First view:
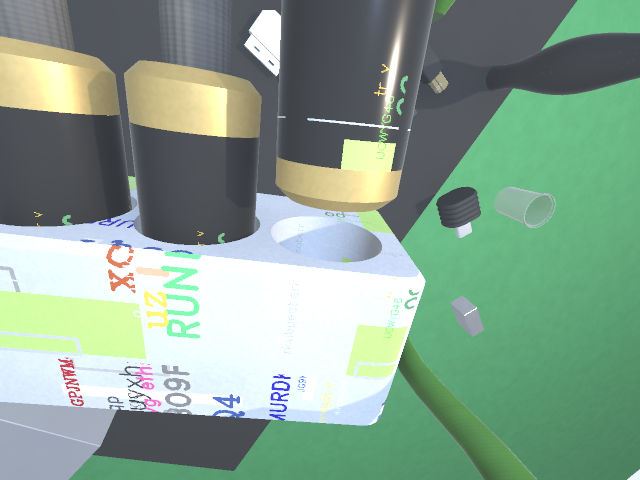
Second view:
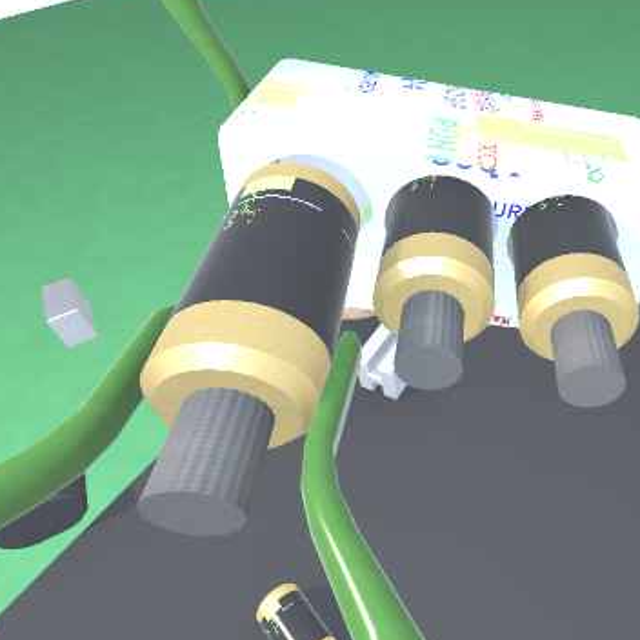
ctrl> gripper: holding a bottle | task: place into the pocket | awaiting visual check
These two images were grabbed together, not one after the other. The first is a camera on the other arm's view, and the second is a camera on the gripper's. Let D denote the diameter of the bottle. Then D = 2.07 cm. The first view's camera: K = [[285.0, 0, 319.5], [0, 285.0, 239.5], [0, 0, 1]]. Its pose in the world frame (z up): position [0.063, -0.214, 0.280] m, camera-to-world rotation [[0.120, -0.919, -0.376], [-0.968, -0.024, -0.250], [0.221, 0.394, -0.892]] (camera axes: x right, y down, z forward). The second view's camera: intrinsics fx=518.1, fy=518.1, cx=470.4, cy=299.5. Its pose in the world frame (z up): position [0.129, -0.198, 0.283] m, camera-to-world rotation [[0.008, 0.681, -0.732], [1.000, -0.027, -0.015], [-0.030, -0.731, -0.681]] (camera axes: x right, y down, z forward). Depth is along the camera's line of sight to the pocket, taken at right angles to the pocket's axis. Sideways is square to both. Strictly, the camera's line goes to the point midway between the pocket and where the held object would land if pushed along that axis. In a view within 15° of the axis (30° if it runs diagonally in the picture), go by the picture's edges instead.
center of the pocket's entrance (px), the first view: [326, 235]
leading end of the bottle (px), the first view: [334, 198]
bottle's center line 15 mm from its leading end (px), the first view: [345, 103]
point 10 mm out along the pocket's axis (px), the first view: [334, 188]
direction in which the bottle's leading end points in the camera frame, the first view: [-0.09, 0.92, 0.37]
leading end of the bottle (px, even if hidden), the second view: [302, 209]
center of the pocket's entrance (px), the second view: [314, 208]
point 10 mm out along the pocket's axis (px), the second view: [301, 237]
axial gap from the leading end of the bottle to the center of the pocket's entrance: 10 mm
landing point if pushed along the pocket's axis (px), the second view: [315, 182]
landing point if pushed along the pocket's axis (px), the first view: [326, 247]

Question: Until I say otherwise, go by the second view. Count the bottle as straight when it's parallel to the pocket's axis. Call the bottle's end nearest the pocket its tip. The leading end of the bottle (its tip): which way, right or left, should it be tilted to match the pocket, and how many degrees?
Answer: Right, 3.0°

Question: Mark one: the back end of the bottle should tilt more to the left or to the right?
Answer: left

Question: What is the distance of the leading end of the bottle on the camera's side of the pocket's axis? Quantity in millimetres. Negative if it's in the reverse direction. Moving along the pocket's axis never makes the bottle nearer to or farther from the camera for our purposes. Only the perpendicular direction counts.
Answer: 6

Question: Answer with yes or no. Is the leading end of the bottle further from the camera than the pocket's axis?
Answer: no

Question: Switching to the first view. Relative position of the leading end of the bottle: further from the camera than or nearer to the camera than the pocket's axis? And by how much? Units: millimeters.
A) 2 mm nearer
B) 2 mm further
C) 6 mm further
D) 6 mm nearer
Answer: D

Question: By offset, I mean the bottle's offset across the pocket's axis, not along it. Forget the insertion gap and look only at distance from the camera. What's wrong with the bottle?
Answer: Too close to the camera.
